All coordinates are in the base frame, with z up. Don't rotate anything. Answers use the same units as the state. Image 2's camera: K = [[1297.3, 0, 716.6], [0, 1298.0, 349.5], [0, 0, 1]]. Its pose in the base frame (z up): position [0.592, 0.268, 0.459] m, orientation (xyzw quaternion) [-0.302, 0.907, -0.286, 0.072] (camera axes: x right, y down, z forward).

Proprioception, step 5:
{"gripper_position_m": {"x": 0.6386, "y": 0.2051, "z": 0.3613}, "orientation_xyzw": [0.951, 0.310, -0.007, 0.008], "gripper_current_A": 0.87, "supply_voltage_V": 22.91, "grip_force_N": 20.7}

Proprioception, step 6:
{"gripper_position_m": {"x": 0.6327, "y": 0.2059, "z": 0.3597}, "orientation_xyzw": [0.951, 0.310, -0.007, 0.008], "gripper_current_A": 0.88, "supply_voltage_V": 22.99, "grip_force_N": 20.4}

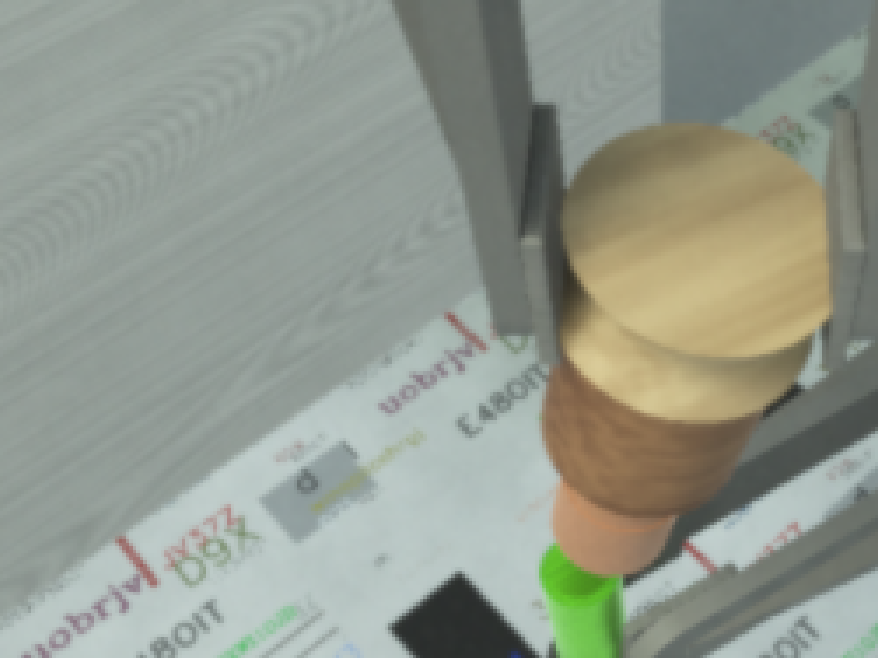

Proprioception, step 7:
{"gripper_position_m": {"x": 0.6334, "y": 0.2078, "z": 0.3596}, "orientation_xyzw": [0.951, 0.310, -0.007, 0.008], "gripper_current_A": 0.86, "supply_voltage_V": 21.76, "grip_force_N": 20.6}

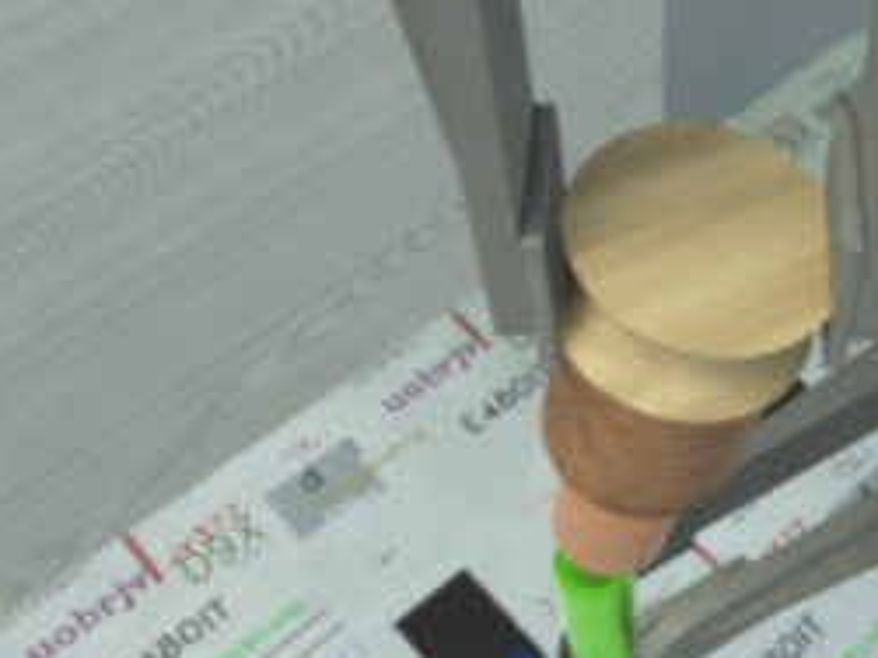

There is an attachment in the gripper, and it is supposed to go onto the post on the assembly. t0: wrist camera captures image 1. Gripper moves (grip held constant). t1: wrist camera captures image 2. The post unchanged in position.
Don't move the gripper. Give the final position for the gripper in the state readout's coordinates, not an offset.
{"x": 0.6334, "y": 0.2078, "z": 0.3596}
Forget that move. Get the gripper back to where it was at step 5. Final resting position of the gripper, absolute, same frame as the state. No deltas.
{"x": 0.6386, "y": 0.2051, "z": 0.3613}
